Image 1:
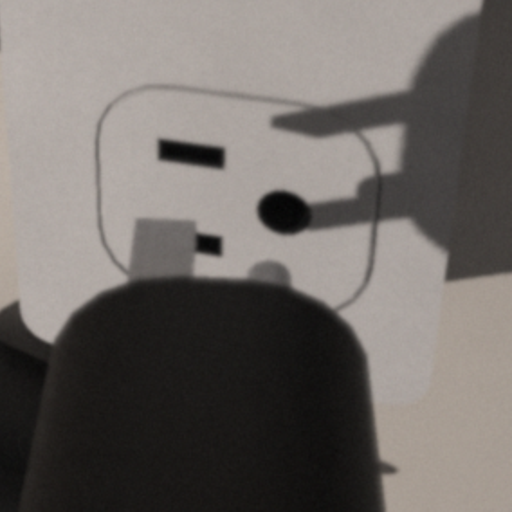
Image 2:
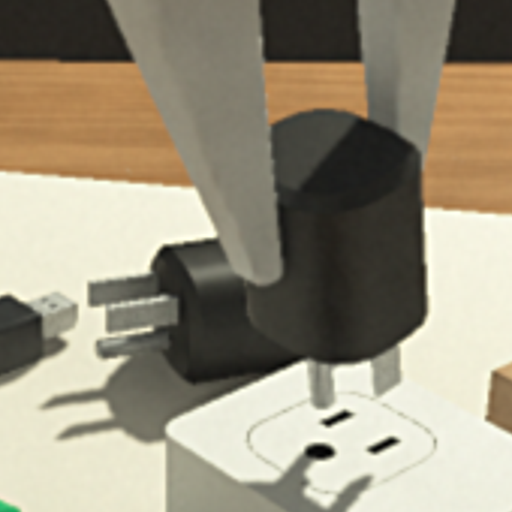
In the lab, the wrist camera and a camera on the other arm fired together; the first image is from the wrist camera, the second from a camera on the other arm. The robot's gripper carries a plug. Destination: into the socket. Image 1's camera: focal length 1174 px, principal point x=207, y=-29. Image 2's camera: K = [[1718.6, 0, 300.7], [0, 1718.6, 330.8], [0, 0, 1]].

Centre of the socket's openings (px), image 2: x=341, y=440
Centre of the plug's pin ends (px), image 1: x=213, y=272
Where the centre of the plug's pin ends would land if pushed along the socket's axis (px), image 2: x=341, y=441
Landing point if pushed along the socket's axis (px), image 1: x=235, y=204
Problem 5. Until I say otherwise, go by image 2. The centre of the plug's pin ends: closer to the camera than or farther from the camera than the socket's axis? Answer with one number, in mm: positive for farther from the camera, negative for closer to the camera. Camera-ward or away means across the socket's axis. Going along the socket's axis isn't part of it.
-0.3
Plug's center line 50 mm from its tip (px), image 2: x=325, y=165
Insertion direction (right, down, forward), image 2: [-0.05, 0.87, 0.49]
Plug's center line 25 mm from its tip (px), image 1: x=205, y=465
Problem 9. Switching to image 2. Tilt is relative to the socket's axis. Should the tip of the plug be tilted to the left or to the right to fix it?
The tip should be tilted to the left.
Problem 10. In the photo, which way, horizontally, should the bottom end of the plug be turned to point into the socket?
Left
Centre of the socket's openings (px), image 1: x=233, y=205
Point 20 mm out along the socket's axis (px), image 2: x=348, y=351
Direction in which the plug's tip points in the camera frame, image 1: [0.03, -0.45, 0.89]
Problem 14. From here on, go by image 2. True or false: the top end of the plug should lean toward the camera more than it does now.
False
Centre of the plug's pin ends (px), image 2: x=345, y=389
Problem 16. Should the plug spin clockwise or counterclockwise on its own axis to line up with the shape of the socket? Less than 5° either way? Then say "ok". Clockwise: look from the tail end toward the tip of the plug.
ok
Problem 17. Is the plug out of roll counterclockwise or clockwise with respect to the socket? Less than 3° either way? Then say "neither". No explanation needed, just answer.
neither
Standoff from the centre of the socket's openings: 11.9 mm
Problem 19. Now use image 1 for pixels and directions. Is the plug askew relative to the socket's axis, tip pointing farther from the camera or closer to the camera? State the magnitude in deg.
Farther, 3°
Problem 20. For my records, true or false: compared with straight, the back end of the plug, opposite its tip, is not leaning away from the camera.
True
